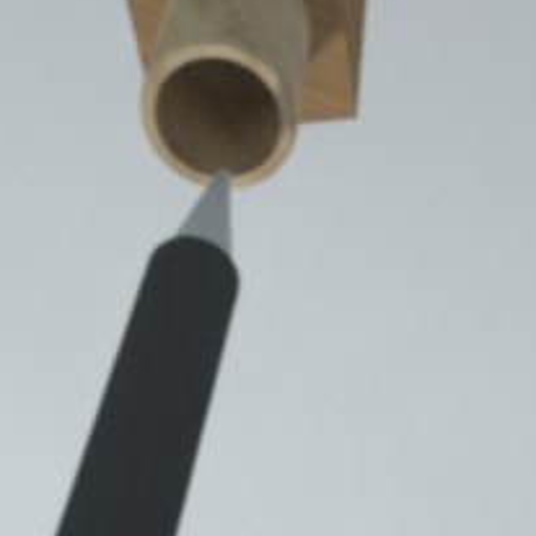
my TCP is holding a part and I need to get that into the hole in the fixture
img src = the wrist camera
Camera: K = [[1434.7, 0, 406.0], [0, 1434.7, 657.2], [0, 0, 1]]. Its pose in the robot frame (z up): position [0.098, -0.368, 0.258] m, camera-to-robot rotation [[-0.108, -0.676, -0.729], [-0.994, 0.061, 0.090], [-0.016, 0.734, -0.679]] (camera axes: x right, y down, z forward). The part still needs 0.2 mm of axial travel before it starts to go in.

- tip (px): (223, 174)
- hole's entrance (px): (218, 119)
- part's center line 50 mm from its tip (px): (134, 477)
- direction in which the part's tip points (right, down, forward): [0.06, -0.73, 0.68]
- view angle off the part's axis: 30°
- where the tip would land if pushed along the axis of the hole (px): (223, 173)
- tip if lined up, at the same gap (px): (218, 120)

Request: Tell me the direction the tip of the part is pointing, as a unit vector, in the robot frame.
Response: [-0.01, -0.05, -1.00]

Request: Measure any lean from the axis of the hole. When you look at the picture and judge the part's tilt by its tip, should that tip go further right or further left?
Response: The tip should go further left.

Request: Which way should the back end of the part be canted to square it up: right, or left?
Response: It should be canted right.

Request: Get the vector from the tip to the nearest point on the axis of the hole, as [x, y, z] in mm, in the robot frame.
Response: [6.1, -0.6, 0.0]

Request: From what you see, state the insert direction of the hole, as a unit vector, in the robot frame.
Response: [0.00, 0.00, -1.00]

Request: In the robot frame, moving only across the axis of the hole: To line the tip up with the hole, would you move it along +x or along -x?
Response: +x

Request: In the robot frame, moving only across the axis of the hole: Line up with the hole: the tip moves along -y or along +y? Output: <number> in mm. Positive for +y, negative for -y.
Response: -0.6

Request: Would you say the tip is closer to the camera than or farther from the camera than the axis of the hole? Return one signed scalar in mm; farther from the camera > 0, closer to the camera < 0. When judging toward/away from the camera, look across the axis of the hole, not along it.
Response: 5.9
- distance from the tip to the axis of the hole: 6.1 mm
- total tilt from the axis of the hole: 3°
